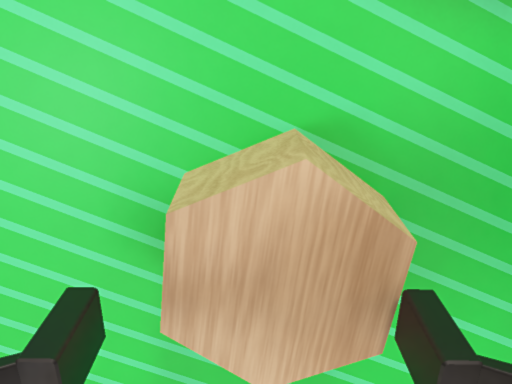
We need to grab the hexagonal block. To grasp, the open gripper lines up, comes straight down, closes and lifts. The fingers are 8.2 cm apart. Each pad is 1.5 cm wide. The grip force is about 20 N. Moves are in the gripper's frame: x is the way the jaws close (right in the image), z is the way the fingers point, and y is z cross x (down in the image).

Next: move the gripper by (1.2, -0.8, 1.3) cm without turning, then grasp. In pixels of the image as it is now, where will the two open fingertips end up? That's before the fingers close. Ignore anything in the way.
(154, 262) and (426, 264)

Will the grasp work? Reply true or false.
true
